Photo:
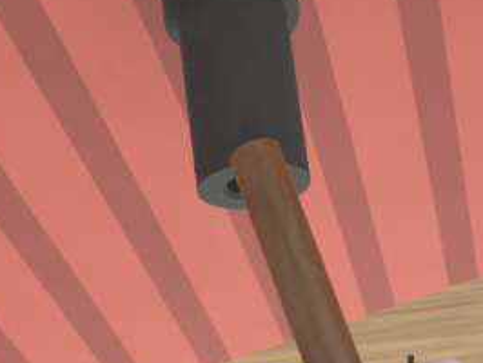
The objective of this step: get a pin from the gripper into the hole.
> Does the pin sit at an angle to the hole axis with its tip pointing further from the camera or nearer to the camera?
further

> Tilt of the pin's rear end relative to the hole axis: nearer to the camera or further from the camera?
nearer

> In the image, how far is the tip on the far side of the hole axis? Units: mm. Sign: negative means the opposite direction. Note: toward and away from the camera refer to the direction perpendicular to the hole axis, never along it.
-14

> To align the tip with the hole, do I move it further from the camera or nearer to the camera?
further
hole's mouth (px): [254, 187]
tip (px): [254, 153]
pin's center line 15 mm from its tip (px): [290, 250]
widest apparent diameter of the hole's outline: 55 px
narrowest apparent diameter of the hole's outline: 22 px
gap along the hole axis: 1 mm
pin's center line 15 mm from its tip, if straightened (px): [267, 257]
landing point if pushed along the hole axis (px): [253, 147]
